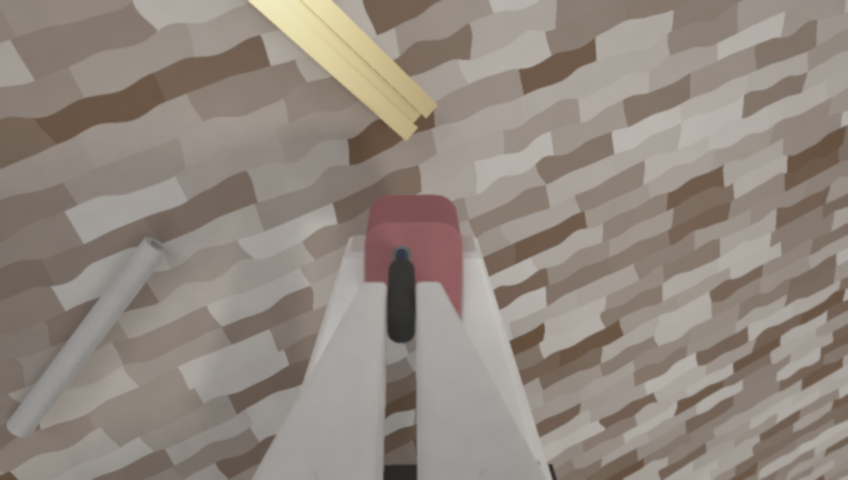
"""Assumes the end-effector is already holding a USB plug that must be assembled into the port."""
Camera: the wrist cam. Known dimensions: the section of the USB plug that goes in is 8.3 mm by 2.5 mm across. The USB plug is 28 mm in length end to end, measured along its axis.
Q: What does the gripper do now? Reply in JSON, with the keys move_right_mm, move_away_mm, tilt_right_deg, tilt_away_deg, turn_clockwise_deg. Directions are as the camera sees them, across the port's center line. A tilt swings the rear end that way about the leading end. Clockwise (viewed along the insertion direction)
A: {"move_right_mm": 0.0, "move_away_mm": 0.0, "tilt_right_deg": 0, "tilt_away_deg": 0, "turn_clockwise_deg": 0}

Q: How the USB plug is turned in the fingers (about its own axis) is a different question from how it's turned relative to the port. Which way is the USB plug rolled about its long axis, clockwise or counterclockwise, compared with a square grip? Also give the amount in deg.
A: 0°
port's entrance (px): (402, 264)
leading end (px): (402, 265)
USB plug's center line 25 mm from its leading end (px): (401, 315)
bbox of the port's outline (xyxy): [396, 248, 407, 280]
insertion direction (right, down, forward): [-0.02, -0.40, 0.92]
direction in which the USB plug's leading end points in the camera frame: [-0.02, -0.40, 0.92]

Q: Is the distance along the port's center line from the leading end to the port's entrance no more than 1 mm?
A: yes
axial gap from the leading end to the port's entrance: 0.2 mm
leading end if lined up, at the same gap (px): (402, 265)
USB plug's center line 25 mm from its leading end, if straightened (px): (401, 315)
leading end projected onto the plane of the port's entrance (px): (402, 264)
